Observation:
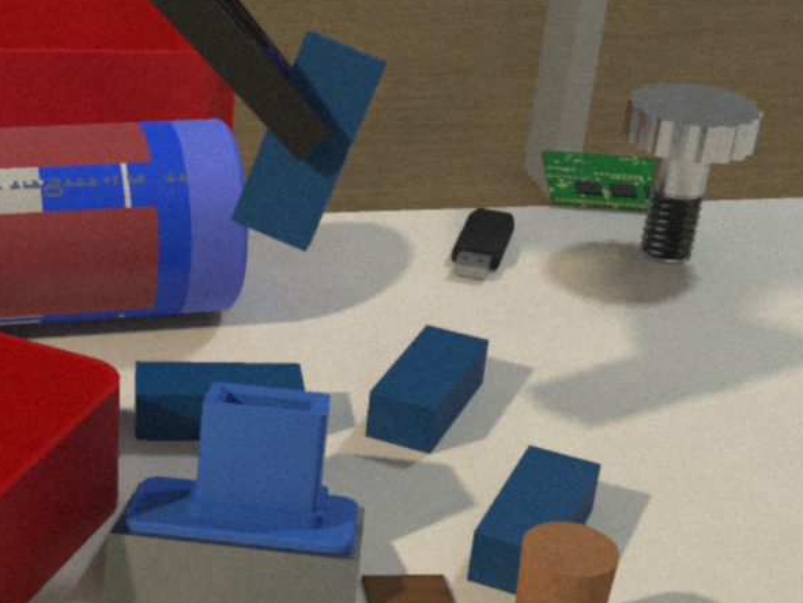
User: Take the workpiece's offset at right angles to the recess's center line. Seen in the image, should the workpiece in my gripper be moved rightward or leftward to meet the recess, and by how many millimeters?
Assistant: Rightward, 3.2 mm
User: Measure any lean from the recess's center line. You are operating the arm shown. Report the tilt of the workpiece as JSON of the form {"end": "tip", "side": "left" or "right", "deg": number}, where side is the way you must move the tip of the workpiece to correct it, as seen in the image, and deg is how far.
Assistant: {"end": "tip", "side": "right", "deg": 17}
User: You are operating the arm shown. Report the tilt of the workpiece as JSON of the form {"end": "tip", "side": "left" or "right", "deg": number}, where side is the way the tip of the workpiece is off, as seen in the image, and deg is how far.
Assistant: {"end": "tip", "side": "left", "deg": 17}
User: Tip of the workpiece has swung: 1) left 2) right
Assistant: 1
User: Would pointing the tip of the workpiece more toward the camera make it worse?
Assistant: No
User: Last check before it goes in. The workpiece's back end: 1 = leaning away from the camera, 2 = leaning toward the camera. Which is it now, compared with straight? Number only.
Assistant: 2
